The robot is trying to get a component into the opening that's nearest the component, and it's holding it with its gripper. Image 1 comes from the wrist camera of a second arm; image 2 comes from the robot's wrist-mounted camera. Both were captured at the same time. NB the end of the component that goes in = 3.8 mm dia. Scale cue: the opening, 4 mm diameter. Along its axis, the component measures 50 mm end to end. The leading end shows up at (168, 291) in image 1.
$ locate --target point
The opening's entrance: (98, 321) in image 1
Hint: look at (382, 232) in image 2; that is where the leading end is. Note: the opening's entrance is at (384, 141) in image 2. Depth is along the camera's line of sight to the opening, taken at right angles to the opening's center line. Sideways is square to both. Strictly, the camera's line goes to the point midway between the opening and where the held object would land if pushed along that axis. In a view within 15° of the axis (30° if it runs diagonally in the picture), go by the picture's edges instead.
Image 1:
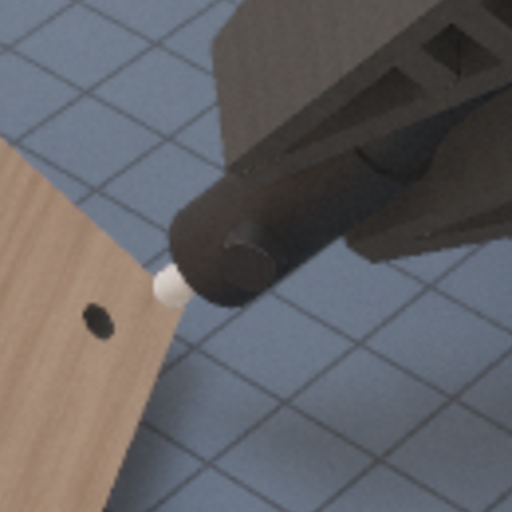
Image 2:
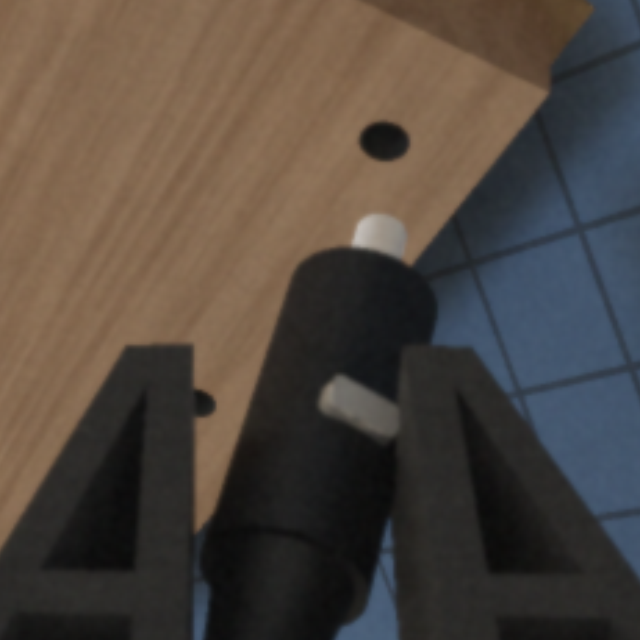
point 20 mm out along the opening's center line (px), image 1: (240, 227)
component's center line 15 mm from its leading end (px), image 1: (265, 217)
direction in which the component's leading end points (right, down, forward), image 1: [-0.49, 0.34, 0.80]
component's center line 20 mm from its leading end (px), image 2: (324, 435)
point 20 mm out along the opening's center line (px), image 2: (359, 324)
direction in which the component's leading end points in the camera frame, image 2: [0.27, -0.70, 0.66]
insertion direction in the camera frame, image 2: [0.17, -0.70, 0.70]
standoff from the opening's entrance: 9.2 mm
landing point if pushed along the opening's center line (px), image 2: (393, 152)
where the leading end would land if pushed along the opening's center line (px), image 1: (104, 333)

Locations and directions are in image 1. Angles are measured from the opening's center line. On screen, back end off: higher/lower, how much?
Higher, 3°

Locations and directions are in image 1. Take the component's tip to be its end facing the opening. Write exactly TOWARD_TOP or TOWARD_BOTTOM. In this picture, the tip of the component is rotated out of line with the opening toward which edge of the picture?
TOWARD_BOTTOM

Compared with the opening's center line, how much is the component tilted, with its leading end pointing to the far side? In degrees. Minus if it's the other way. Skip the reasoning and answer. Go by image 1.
6

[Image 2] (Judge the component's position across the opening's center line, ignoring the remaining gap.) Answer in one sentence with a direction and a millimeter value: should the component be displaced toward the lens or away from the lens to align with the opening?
It should be displaced 1.0 mm toward the lens.

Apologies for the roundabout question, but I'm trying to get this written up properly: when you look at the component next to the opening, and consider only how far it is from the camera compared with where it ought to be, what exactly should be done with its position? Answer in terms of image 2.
Move it closer to the camera
